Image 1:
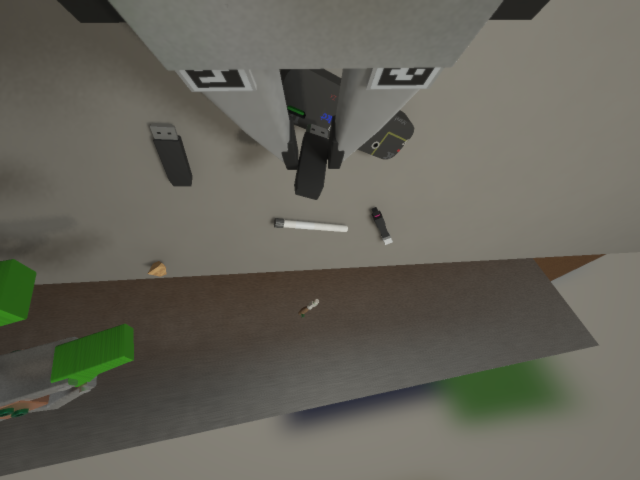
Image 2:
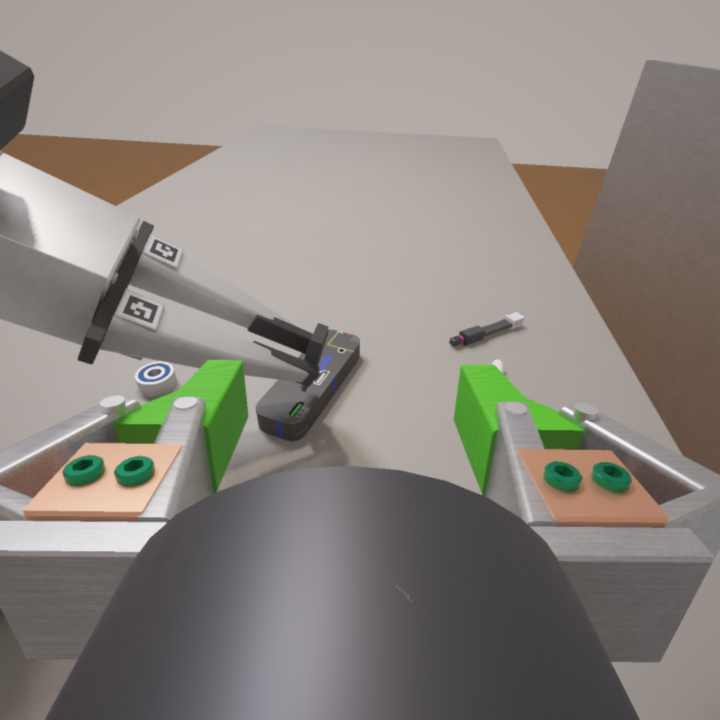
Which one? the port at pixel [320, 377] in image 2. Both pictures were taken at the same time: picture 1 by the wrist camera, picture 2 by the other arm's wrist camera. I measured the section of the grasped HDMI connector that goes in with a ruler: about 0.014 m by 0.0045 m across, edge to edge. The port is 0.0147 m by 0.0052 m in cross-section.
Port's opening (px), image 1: (339, 130)
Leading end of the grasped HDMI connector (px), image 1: (317, 128)
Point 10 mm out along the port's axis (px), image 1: (342, 138)
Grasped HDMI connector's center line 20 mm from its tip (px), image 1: (313, 153)
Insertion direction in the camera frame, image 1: [-0.18, -0.81, 0.55]
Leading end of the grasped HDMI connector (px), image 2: (305, 382)
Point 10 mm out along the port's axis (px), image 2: (320, 365)
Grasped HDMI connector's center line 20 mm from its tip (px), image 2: (311, 364)
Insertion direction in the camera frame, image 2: [-0.03, 0.79, 0.61]
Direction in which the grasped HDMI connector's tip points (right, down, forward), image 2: [-0.25, 0.57, 0.78]
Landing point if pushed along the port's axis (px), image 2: (306, 395)
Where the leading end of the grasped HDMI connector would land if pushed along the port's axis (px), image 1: (314, 119)

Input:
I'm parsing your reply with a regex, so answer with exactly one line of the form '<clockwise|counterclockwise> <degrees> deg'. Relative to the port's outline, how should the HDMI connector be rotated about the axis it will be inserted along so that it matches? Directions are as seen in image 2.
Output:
clockwise 11 deg

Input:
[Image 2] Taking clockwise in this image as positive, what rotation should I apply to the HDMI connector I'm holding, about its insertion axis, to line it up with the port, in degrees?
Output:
+11°

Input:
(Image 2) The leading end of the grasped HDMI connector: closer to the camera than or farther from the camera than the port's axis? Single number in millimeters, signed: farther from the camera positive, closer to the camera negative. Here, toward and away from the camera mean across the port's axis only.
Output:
-17.1

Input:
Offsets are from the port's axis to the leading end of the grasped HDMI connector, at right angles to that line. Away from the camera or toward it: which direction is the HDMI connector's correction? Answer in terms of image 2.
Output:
Away from the camera.

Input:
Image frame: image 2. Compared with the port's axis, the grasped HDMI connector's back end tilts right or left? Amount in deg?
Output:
11° right

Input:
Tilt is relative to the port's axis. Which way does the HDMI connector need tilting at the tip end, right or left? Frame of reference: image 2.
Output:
Right

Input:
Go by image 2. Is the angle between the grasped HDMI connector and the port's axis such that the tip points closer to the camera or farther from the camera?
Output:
Farther

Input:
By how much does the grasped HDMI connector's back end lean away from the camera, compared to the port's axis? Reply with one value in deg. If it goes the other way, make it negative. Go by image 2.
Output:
-17
